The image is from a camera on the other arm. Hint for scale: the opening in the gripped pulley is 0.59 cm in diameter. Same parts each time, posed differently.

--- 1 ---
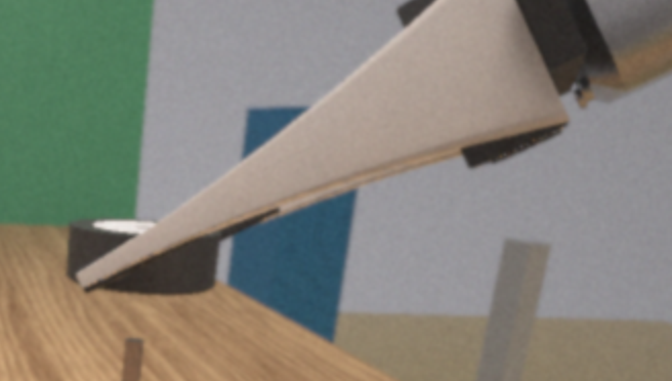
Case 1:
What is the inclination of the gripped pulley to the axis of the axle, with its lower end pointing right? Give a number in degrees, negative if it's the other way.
0

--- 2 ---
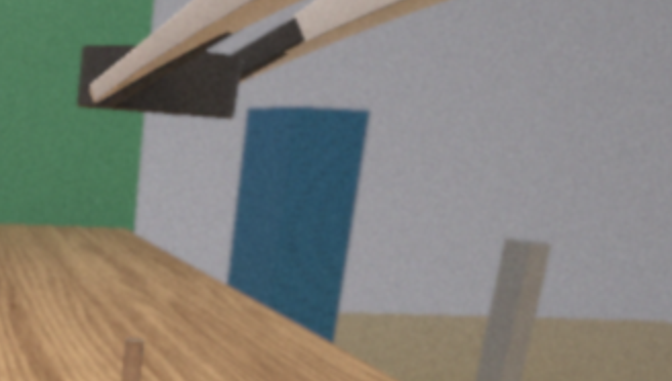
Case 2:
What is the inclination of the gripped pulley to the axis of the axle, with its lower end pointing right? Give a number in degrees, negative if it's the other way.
-2

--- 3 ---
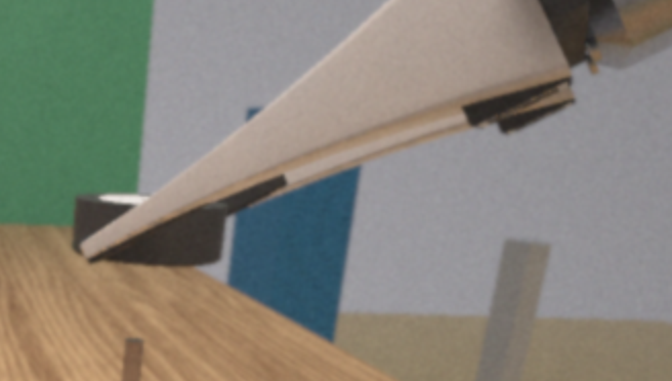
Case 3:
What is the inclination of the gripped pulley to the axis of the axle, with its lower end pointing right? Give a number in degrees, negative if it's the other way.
0

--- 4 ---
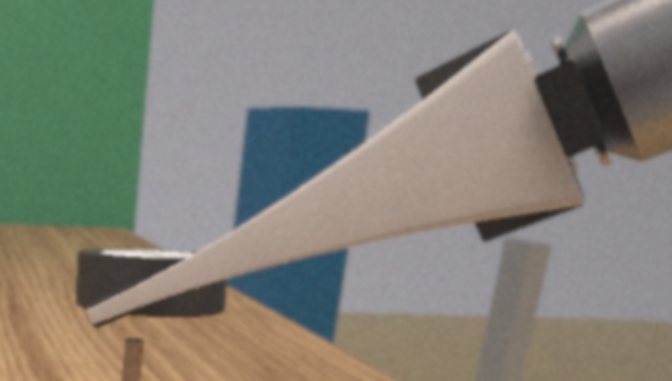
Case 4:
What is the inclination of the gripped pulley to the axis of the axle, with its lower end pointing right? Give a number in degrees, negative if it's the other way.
2

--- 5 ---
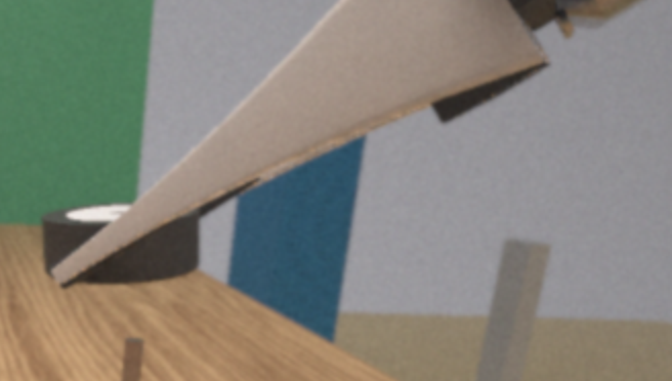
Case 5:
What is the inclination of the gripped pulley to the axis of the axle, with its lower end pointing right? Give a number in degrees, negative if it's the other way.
6
